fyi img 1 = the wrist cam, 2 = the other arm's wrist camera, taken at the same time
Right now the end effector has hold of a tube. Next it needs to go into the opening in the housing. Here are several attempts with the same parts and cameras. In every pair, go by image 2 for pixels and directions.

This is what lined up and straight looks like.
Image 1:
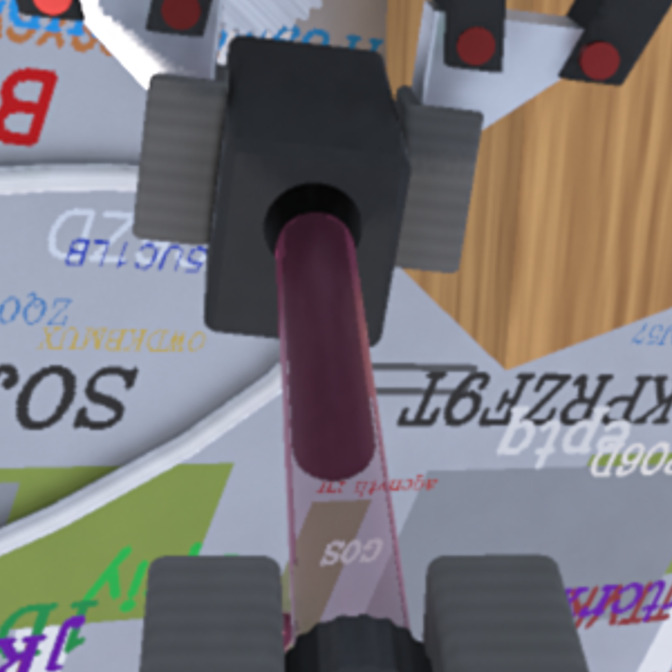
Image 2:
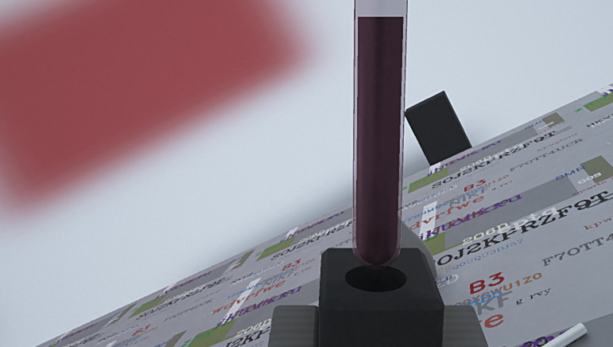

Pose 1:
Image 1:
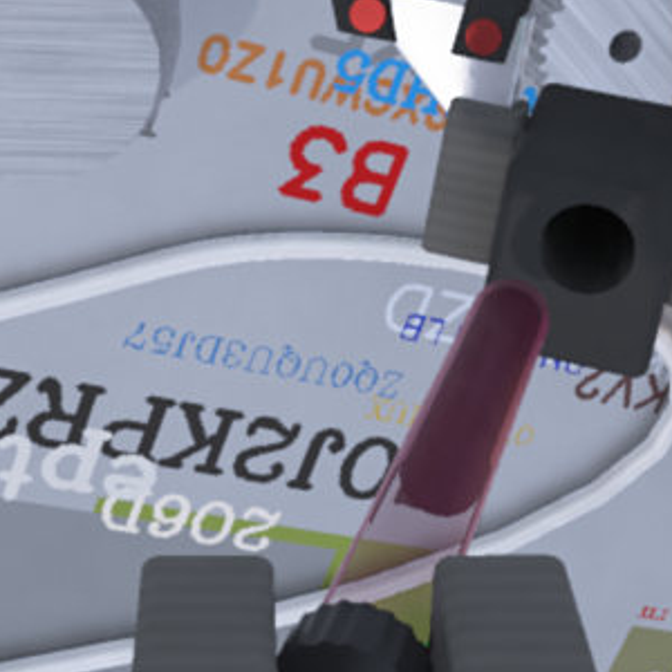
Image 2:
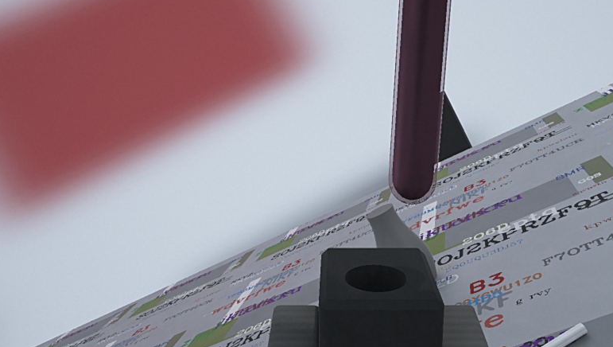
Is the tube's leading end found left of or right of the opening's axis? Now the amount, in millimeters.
right, 6.1 mm
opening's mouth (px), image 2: (375, 277)
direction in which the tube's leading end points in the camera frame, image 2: [-0.04, 0.97, 0.24]

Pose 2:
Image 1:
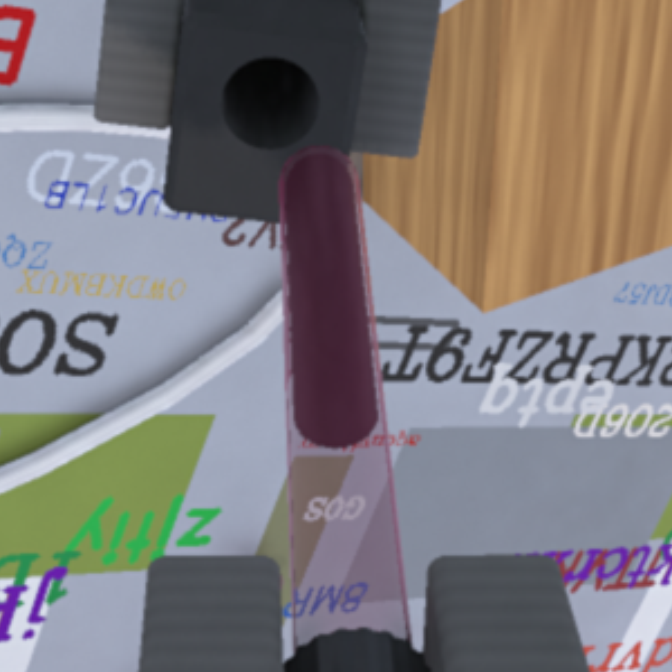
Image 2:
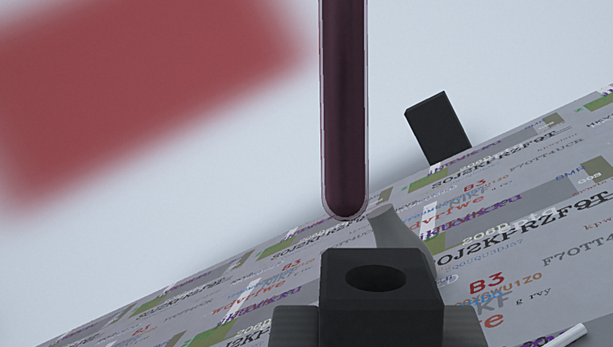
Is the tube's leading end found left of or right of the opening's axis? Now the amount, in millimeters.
left, 5.8 mm
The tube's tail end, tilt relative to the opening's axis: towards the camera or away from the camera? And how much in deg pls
away, 8°
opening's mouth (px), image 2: (375, 277)
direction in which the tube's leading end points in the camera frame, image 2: [0.01, 0.99, 0.10]

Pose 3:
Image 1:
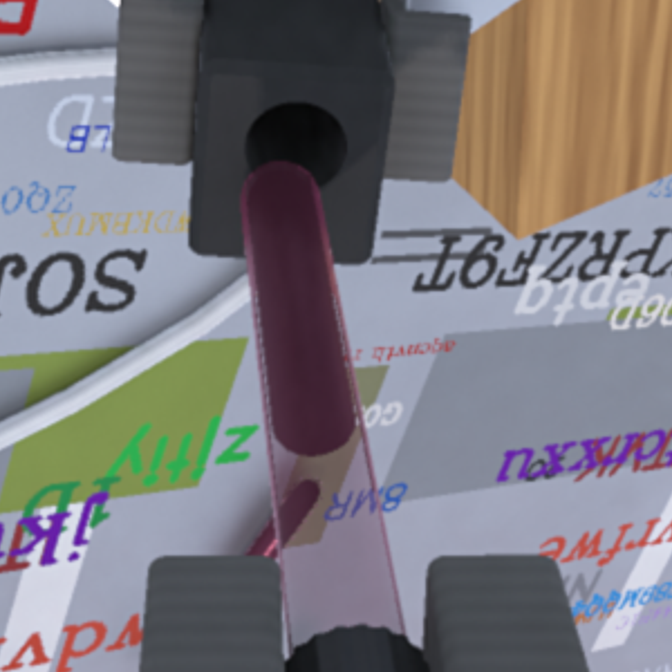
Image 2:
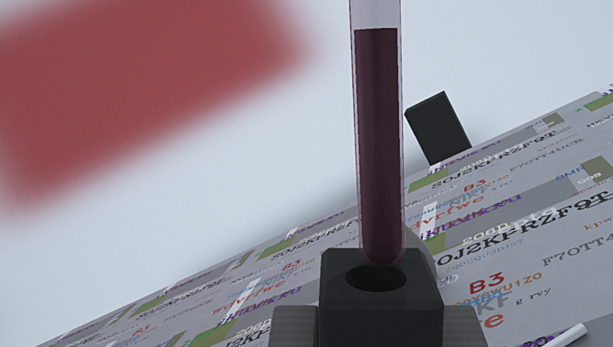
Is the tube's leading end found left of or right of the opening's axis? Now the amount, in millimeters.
right, 1.3 mm
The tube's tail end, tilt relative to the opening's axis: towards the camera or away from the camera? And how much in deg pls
towards, 1°
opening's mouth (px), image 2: (375, 277)
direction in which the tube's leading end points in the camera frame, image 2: [0.05, 0.97, 0.24]

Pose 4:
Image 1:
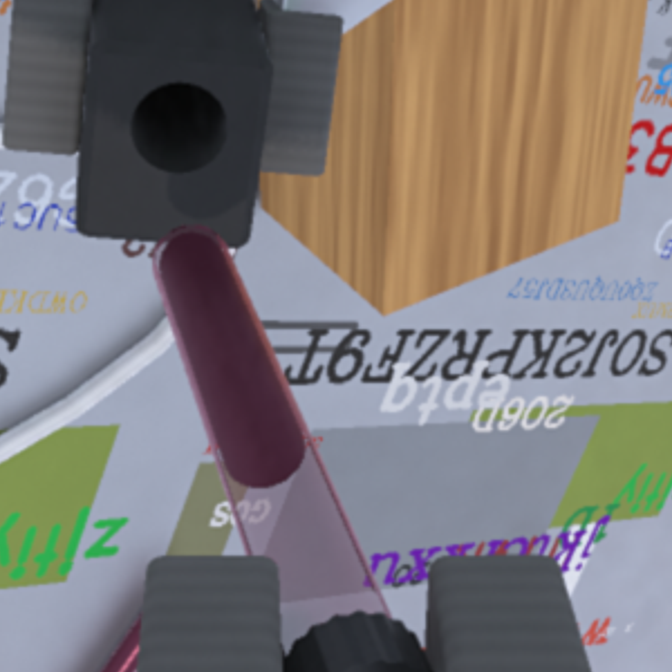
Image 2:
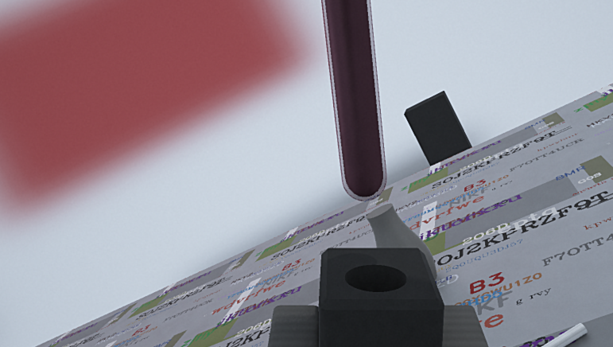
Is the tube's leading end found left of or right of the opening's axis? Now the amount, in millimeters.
left, 2.0 mm
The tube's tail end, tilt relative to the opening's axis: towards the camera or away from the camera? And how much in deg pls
towards, 2°
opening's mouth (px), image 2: (375, 277)
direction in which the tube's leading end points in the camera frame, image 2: [0.11, 0.96, 0.25]

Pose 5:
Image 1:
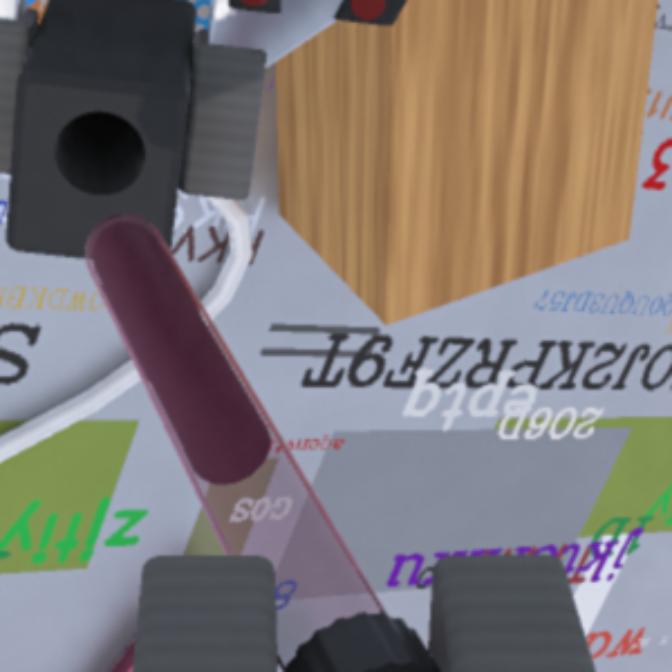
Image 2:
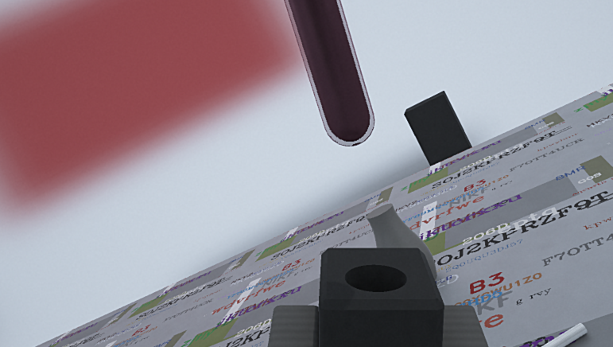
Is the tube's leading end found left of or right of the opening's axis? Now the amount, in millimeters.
left, 3.8 mm
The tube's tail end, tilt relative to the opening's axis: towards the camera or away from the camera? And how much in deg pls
towards, 2°
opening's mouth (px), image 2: (375, 277)
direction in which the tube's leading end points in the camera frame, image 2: [0.29, 0.92, 0.24]
